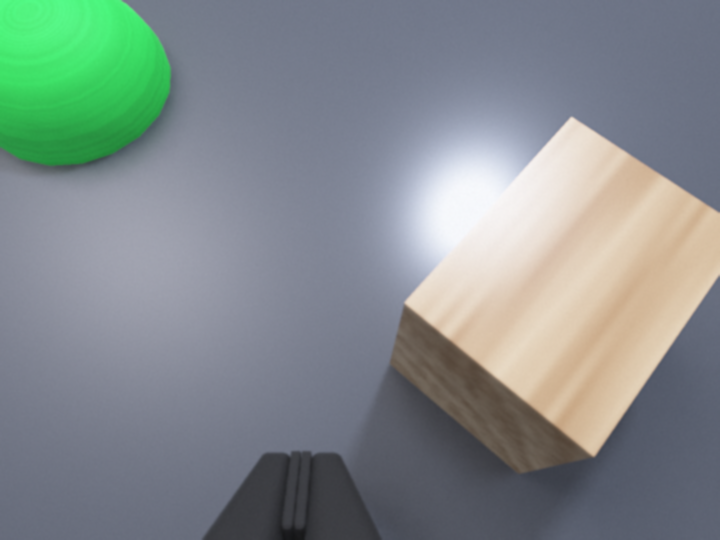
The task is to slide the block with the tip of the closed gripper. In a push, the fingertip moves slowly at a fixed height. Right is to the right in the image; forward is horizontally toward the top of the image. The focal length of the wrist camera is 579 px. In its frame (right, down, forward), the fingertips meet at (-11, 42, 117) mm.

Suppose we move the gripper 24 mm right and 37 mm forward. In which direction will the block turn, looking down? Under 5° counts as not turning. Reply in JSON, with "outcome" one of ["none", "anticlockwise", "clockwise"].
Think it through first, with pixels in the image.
The push goes from (302, 478) to (416, 305).
In the image, it goes mostly up.
The center of mass is at (543, 307).
The push's line passes left of the center of mass.
Pushing up, left of the center of mass, turns it clockwise.
Answer: {"outcome": "clockwise"}
